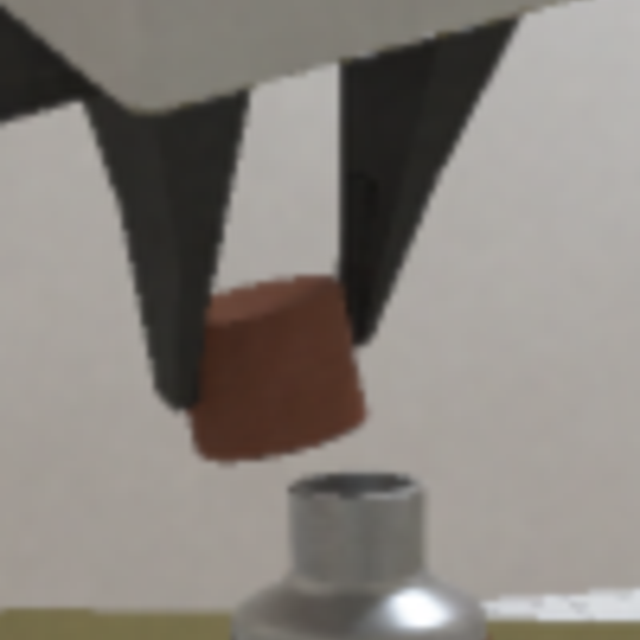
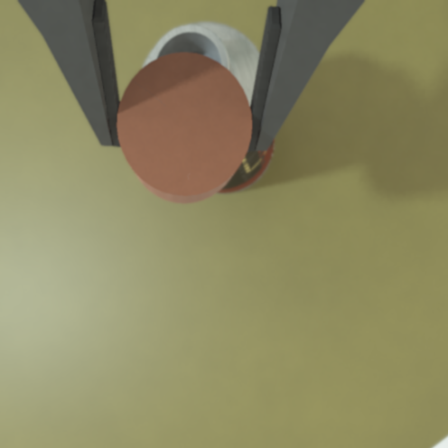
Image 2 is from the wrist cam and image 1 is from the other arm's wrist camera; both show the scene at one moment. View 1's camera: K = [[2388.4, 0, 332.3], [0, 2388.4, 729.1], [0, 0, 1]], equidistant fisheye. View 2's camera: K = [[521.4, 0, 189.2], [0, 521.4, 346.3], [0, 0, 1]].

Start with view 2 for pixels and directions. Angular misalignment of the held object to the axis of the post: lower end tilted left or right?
left
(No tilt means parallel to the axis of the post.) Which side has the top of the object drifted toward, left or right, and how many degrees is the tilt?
Right, 11°
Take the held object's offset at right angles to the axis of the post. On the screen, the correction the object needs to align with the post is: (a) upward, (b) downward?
(a) upward
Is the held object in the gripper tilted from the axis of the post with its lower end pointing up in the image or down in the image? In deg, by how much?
up, 2°
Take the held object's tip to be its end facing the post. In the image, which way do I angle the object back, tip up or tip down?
Tip down
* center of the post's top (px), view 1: [356, 483]
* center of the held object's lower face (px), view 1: [282, 434]
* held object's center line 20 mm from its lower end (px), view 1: [253, 308]
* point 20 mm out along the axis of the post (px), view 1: [353, 347]
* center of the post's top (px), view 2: [187, 68]
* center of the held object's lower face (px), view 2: [184, 145]
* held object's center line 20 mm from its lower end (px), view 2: [184, 127]
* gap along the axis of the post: 4.9 mm
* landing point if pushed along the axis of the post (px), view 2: [188, 150]
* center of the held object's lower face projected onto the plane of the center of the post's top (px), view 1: [283, 466]
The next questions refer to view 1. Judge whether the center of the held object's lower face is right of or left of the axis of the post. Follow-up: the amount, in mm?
left, 10.9 mm
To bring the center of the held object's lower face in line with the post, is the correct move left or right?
right
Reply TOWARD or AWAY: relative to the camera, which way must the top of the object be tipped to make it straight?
AWAY
